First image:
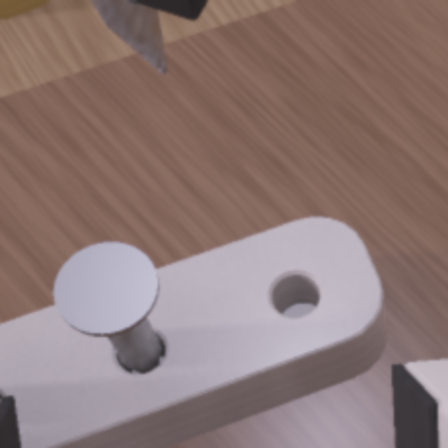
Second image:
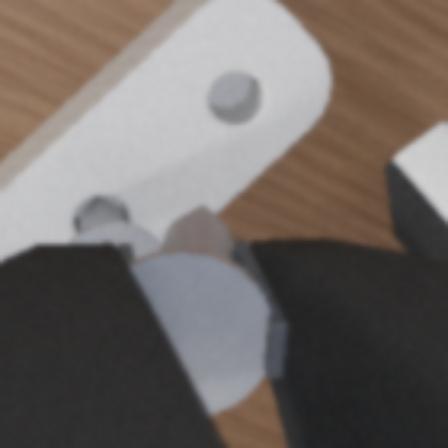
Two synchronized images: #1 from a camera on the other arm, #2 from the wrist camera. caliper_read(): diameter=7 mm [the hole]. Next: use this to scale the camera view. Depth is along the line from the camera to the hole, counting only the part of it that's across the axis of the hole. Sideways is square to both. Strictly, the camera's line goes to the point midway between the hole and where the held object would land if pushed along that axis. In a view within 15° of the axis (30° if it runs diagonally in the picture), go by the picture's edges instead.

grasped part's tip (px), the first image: [164, 70]
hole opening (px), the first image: [295, 294]
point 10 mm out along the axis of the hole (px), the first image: [286, 258]
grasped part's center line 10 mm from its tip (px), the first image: [125, 3]
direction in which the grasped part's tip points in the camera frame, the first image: [0.20, 0.42, 0.89]
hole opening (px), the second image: [237, 99]
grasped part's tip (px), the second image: [203, 209]
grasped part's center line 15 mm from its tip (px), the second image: [193, 273]
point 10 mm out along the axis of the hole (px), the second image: [252, 121]
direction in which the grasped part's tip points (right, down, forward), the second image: [0.20, -0.18, 0.96]
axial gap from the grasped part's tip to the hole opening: 42.2 mm
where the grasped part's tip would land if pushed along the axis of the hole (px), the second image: [151, 92]
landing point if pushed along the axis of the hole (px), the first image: [229, 264]
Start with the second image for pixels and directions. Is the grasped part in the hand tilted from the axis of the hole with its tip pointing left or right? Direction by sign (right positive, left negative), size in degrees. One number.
+10
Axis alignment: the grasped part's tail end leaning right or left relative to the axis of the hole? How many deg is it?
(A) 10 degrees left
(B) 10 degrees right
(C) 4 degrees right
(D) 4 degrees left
A
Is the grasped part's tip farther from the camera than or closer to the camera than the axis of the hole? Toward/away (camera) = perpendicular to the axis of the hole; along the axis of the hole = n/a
closer
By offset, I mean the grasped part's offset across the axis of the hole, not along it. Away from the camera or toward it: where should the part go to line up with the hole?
Away from it
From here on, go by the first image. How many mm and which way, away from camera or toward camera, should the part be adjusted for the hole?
7.6 mm toward the camera.
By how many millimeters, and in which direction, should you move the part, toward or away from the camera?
7.6 mm toward the camera
